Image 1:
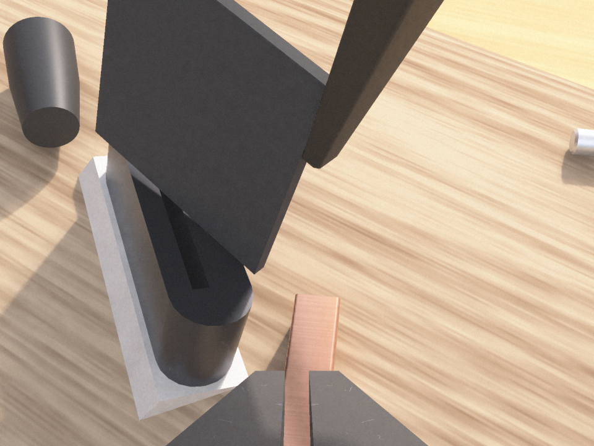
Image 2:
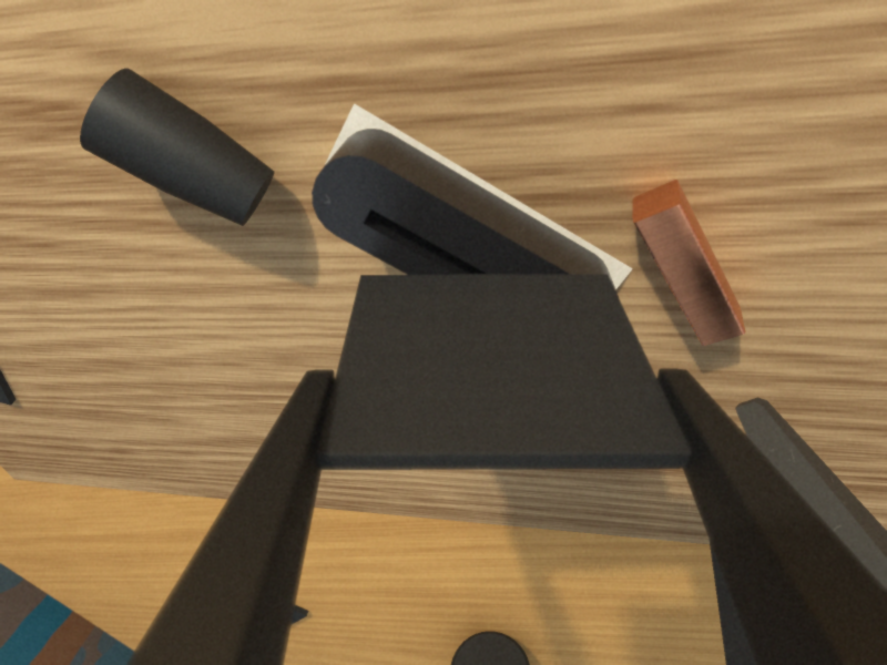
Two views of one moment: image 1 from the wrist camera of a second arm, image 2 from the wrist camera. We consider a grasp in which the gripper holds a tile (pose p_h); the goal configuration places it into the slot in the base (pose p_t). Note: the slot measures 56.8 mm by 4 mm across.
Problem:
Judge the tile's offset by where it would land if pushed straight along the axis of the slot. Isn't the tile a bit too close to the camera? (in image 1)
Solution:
Yes
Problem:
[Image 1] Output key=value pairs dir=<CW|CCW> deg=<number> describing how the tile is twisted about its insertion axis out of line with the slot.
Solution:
dir=CCW deg=30
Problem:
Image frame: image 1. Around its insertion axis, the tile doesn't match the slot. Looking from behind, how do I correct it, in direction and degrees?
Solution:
Clockwise by 30°
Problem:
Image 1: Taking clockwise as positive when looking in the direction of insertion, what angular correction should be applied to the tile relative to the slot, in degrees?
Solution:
30°
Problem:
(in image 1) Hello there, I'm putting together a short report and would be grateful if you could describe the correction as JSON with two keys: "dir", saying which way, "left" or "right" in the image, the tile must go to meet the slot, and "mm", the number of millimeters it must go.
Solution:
{"dir": "left", "mm": 1.5}
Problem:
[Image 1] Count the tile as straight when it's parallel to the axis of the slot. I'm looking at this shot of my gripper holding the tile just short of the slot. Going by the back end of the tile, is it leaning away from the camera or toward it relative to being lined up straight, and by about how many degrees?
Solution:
Toward the camera, 4°
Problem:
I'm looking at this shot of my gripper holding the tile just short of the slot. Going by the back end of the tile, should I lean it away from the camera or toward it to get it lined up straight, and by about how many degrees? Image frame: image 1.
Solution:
Away from the camera, 4°
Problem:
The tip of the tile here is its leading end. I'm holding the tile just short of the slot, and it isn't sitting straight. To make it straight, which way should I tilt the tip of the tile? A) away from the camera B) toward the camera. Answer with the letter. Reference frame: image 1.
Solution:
B
